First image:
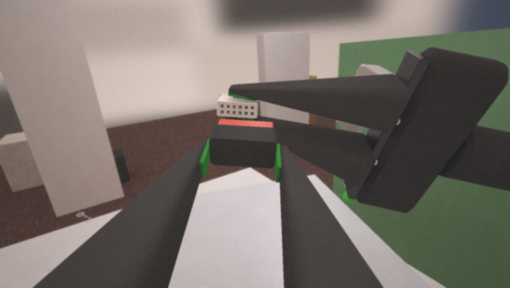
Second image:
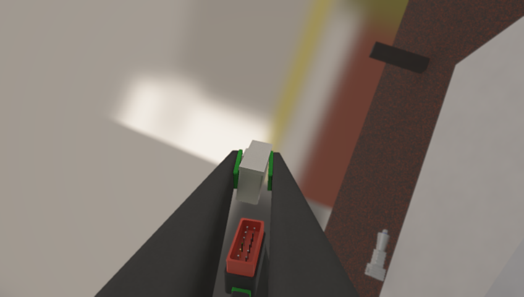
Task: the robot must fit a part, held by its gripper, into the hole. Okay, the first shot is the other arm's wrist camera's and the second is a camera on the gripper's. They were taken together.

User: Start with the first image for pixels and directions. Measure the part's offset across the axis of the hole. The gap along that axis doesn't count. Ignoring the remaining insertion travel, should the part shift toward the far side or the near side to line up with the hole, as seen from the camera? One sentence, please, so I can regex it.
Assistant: It should shift toward the near side.
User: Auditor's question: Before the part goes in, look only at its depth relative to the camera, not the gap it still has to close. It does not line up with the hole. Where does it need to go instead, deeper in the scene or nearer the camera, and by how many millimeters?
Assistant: Nearer the camera, 2 mm
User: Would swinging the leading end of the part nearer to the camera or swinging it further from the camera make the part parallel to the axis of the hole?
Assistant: Further
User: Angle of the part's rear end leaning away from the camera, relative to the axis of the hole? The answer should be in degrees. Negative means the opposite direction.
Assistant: 6.8
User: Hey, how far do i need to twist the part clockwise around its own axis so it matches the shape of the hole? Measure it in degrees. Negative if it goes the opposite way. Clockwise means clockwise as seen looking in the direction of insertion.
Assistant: 0.2
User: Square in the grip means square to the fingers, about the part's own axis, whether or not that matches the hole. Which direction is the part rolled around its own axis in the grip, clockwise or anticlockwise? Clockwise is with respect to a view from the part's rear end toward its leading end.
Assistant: Clockwise
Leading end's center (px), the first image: x=237, y=109
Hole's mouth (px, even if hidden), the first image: x=246, y=131
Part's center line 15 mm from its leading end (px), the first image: x=239, y=103
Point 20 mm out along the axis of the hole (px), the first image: x=248, y=116
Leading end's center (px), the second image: x=252, y=186
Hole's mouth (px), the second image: x=246, y=238
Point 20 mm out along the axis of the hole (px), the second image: x=247, y=210
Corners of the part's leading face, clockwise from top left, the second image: x=247, y=170, x=266, y=174, x=257, y=205, x=235, y=200
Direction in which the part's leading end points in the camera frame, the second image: [-0.16, 0.88, 0.45]
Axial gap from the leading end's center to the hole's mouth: 2.9 cm
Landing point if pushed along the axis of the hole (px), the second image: x=250, y=228
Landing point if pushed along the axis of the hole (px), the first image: x=232, y=130
